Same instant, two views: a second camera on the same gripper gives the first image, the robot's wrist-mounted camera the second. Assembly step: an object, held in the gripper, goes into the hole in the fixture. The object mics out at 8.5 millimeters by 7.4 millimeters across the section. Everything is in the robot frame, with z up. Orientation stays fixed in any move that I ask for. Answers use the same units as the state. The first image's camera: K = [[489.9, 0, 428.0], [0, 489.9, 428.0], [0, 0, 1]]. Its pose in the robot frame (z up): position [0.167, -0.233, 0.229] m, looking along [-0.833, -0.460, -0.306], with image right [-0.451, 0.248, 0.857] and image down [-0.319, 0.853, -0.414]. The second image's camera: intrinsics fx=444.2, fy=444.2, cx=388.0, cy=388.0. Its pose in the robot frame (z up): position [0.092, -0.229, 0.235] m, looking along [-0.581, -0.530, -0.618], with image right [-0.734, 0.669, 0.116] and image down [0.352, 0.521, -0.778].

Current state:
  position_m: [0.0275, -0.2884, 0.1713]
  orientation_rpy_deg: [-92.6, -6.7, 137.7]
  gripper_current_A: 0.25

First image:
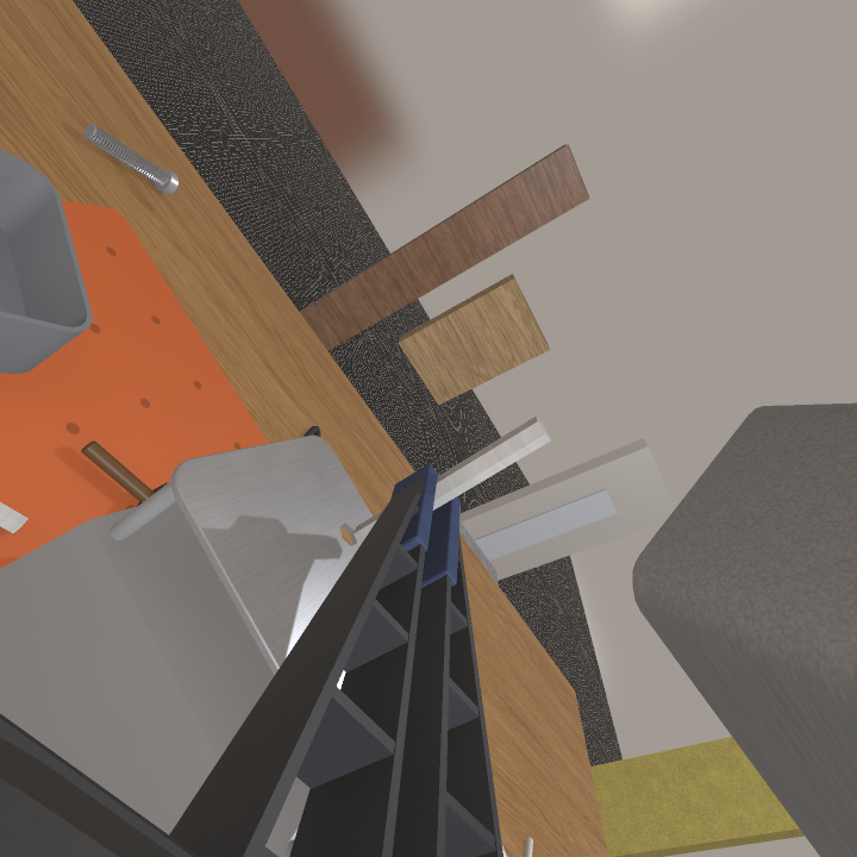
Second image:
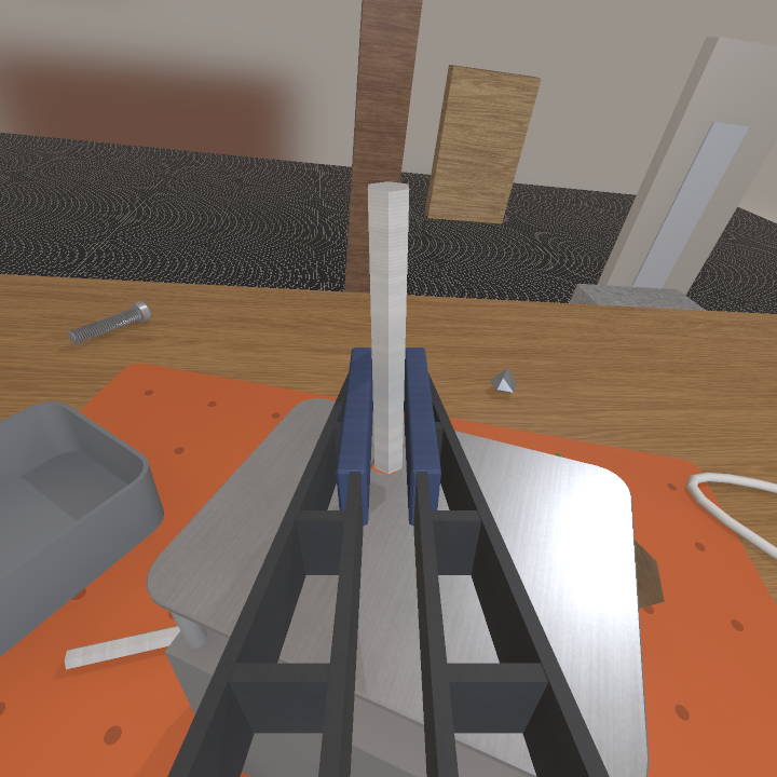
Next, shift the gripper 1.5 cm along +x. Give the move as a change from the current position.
[0.0150, 0.0000, 0.0000]
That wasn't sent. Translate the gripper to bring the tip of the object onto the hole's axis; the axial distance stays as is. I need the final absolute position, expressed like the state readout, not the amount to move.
[0.0240, -0.2937, 0.1709]
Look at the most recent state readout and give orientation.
[-92.6, -6.7, 137.7]
